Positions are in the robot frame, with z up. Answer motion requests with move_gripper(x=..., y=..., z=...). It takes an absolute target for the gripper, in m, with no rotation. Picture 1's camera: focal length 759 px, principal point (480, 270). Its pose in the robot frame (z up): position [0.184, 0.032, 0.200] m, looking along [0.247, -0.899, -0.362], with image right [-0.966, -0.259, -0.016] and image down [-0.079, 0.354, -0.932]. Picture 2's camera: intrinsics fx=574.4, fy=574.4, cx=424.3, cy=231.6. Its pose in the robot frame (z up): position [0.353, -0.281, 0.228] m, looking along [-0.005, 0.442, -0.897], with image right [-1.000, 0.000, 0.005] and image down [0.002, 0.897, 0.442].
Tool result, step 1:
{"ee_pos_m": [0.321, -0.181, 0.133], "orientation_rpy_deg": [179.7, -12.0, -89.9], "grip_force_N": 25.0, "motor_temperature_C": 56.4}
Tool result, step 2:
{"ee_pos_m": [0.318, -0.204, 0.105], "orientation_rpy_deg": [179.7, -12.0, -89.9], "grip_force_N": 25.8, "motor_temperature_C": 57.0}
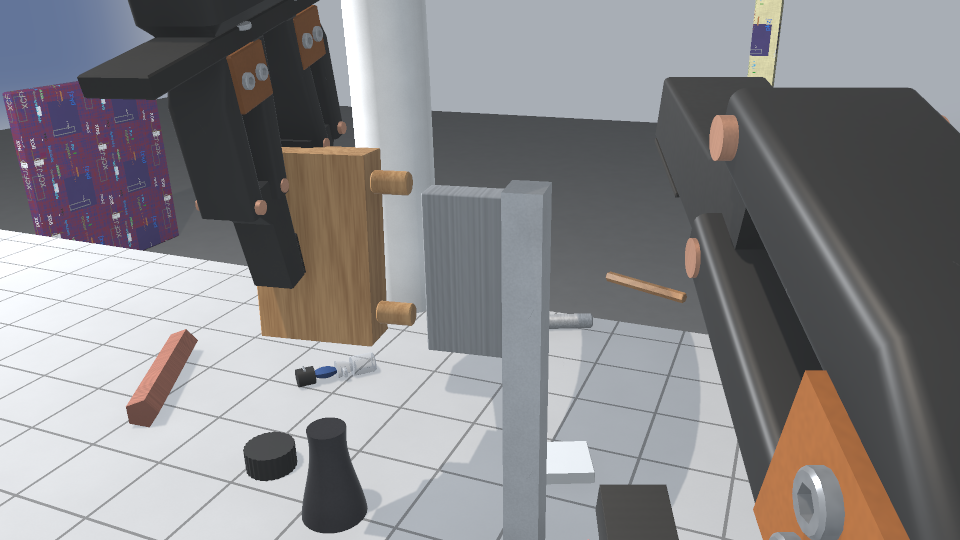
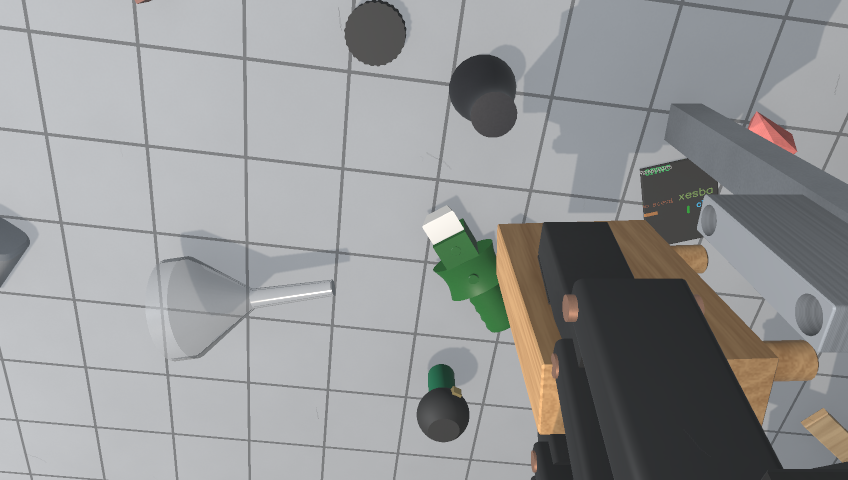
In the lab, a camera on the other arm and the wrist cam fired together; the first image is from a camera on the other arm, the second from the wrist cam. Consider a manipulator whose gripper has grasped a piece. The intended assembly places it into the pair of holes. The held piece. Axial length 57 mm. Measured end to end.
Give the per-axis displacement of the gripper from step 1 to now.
[-0.003, -0.023, -0.028]
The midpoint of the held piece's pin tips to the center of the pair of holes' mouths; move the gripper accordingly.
move_gripper(x=0.314, y=-0.210, z=0.096)
